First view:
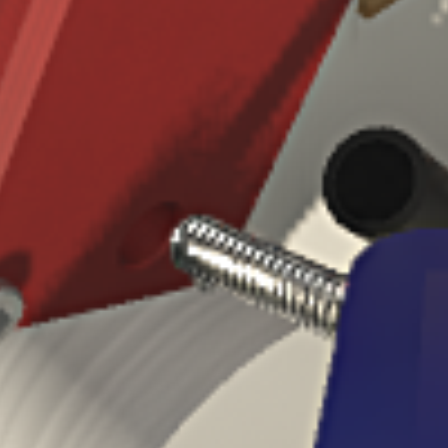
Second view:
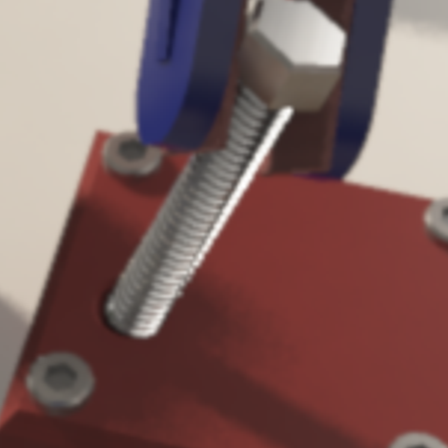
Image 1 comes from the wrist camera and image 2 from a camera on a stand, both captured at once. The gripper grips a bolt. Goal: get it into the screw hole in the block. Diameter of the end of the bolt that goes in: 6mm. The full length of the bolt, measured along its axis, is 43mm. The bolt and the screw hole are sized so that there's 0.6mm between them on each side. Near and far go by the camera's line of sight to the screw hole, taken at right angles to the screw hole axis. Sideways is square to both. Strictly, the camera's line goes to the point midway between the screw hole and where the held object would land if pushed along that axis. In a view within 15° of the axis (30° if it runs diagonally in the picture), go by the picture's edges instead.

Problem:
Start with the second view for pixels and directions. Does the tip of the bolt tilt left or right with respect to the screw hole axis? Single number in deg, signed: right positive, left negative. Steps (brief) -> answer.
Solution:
Tip at [131, 315]
30 mm back along its center line: [244, 127]
If it were straight, that would be at [144, 123]
The difference has a component of 100.5 px right
At about 10.45 px/mm, that's 100.5 / 10.45 = 9.6 mm
Its rear end leans asin(9.6 / 30) = 19° that way, so its tip points left
Answer: -19
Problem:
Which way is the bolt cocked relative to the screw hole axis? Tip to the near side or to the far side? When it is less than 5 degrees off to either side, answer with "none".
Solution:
none
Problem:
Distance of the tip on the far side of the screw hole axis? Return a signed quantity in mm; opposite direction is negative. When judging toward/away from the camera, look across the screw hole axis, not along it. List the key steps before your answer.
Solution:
The second view: tip at [131, 315], screw hole at [130, 306]
The first view: tip at [190, 241], screw hole at [150, 237]
Let g be the gap along the axis, d the offset away from the second view's camera, and s the offset to the right in the second view
s ≈ 0.2 mm
In the second view it looks -0.9 mm out along the axis: 0.6 g + 0.8 d = -0.9
In the first view it looks 3.2 mm out along the axis: 0.87 g - 0.37 d - 0.33 s = 3.2
Solving: g = 2.5 mm, d = -3.0 mm
Answer: -3.0
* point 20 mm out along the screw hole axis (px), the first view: [299, 362]
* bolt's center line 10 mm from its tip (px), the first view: [264, 274]
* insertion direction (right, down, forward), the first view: [-0.74, -0.52, 0.42]
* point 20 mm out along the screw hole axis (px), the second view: [138, 184]
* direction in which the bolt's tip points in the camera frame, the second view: [-0.35, 0.74, 0.57]
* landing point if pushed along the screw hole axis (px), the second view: [130, 329]
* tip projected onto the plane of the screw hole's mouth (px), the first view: [173, 226]
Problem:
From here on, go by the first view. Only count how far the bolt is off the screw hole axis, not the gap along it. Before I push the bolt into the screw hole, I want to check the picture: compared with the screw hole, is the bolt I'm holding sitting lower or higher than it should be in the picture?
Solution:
higher
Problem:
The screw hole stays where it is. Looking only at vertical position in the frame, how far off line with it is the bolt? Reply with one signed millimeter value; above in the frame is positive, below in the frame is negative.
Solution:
+2.2 mm
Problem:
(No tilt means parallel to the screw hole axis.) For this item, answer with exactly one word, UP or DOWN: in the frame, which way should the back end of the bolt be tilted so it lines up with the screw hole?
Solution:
DOWN
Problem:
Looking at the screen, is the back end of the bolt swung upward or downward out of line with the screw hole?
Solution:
upward
